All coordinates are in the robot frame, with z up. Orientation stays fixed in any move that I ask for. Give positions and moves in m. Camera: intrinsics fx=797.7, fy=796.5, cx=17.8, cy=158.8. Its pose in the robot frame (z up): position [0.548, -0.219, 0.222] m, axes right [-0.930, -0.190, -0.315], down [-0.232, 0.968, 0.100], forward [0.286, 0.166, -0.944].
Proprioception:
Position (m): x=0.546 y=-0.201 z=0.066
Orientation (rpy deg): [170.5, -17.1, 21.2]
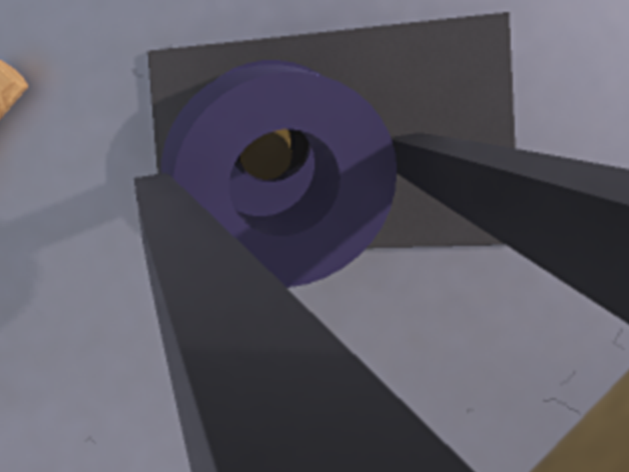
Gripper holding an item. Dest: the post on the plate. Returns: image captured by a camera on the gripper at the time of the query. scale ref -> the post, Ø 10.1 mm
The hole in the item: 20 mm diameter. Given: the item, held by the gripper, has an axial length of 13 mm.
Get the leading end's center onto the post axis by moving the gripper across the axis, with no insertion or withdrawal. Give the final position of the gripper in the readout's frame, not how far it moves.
x=0.546 y=-0.203 z=0.066
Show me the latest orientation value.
[170.5, -17.1, 21.2]
